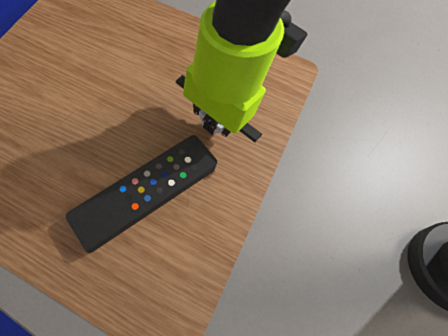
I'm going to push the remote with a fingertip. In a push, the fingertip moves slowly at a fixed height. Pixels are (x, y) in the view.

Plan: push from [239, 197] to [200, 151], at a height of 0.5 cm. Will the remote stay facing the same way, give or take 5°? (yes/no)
no
